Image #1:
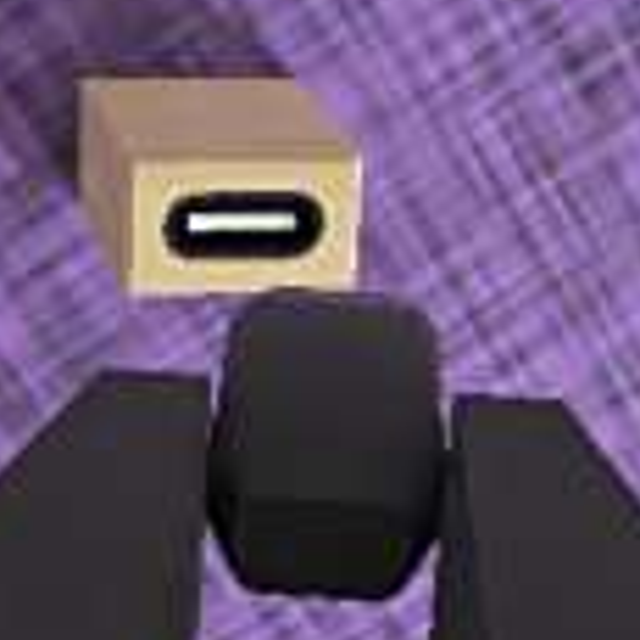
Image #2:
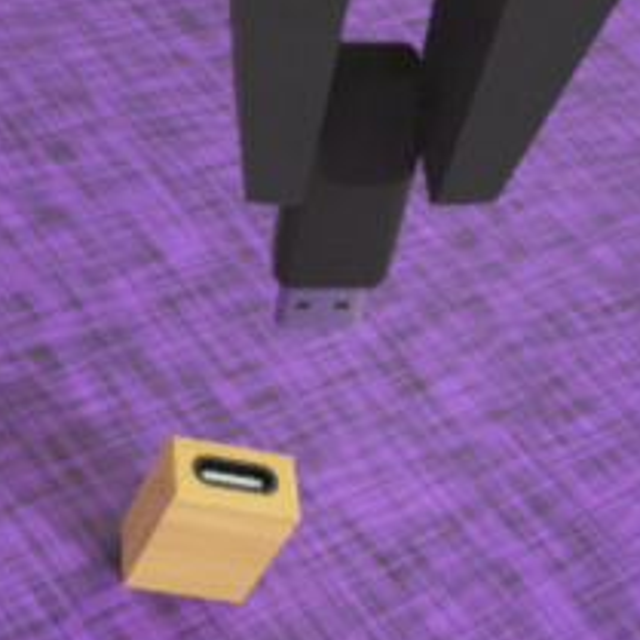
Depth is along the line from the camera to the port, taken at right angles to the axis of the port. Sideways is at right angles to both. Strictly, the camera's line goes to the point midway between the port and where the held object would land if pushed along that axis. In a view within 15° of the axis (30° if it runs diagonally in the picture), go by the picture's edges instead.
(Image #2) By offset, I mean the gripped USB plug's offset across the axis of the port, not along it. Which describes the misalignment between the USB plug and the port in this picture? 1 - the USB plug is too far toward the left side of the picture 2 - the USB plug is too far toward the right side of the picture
1
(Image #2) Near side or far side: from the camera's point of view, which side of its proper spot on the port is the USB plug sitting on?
Far side
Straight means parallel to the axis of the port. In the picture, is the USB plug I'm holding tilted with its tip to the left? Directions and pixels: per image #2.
No
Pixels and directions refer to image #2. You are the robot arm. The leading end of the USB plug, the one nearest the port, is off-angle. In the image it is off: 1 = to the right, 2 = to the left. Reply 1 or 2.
1
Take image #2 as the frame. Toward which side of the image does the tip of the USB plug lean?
Right
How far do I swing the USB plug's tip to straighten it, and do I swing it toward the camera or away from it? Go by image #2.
7°, toward the camera
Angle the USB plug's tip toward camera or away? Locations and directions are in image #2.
toward
